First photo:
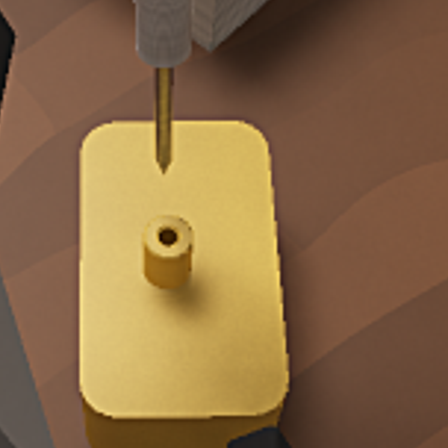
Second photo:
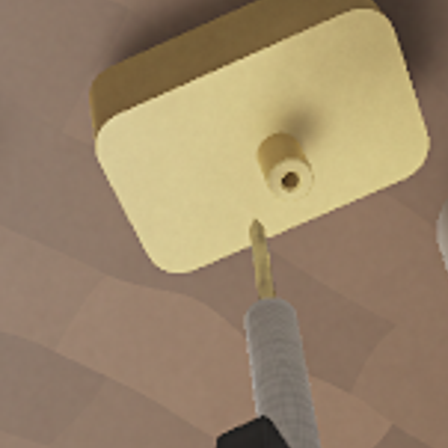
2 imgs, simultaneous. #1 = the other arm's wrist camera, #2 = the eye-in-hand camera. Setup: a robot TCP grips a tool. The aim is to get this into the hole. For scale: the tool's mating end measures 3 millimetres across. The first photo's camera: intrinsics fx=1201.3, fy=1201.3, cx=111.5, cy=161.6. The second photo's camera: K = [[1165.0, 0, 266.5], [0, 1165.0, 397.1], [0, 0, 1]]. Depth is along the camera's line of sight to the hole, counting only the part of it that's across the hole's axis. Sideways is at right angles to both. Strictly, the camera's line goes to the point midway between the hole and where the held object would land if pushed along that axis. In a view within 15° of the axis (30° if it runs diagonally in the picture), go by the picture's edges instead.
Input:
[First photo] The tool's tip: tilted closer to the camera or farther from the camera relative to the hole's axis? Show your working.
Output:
Tip at (164, 173)
30 mm back along its center line: (163, 62)
If it were straight, that would be at (167, 77)
The difference has a component of 15.2 px farther from the camera
At about 5.12 px/mm, that's 15.2 / 5.12 = 3.0 mm
Its tail end leans asin(3.0 / 30) = 6° that way, so its tip points closer to the camera
=> Closer
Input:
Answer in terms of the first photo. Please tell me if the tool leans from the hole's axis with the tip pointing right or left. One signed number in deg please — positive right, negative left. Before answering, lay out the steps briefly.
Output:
Tip at (164, 173)
30 mm back along its center line: (163, 62)
If it were straight, that would be at (167, 77)
The difference has a component of 4.7 px left
At about 6.29 px/mm, that's 4.7 / 6.29 = 0.7 mm
Its tail end leans asin(0.7 / 30) = 1° that way, so its tip points right
=> 1
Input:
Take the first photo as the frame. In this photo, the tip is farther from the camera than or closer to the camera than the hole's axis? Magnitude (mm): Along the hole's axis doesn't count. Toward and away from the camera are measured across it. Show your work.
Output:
The first photo: tip at (164, 173), hole at (168, 235)
The second photo: tip at (255, 218), hole at (291, 181)
Let g be the gap along the axis, d the offset away from the first photo's camera, and s the offset to the right in the first photo
s ≈ -1.3 mm
In the first photo it looks 11.1 mm out along the axis: 0.47 g + 0.89 d + 0.01 s = 11.1
In the second photo it looks -9.1 mm across the axis (right is positive): -1.0 d + 0.1 s = -9.1
Solving: g = 6.7 mm, d = 9.0 mm
=> Farther, 9.0 mm
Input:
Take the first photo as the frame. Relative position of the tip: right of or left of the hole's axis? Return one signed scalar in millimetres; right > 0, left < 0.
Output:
-1.3
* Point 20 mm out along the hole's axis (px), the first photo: (171, 179)
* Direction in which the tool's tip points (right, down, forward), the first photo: [0.04, 0.60, 0.80]
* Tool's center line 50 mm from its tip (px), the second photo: (280, 379)
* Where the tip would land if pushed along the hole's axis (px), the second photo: (249, 203)
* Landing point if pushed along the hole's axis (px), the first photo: (163, 192)
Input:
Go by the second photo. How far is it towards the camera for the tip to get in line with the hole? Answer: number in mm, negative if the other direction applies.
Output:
0.8
